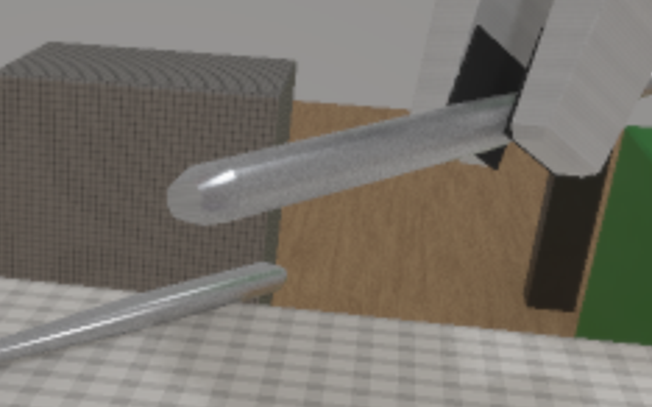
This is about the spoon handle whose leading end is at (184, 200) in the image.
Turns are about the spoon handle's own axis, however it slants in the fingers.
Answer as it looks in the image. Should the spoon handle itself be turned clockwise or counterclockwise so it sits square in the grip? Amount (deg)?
clockwise, 13°

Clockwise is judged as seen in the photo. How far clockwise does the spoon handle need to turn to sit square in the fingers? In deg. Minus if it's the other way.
13

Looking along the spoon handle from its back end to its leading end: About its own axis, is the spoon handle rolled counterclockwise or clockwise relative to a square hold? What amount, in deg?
clockwise, 13°

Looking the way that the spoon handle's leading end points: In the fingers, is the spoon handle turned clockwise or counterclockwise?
clockwise
